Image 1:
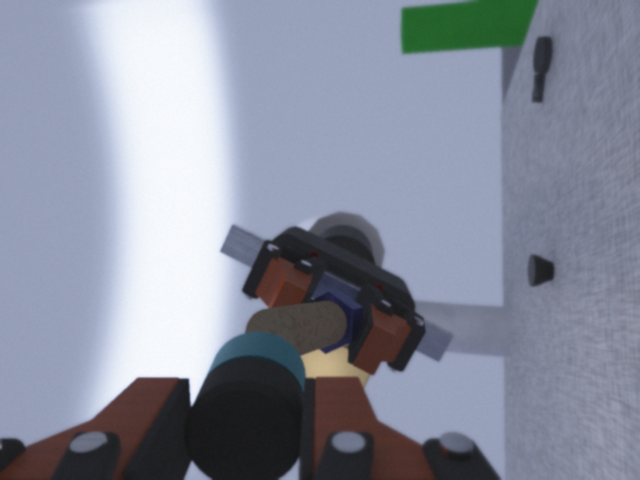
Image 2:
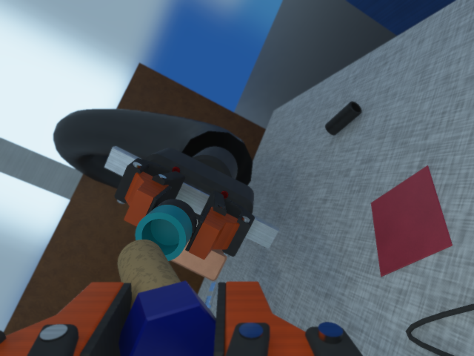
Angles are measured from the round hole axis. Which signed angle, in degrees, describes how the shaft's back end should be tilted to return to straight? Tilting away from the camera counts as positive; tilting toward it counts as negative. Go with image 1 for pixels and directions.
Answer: -9°
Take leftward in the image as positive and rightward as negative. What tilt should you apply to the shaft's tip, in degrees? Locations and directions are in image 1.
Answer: -28°
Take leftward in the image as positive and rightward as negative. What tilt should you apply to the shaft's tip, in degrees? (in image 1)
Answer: -28°
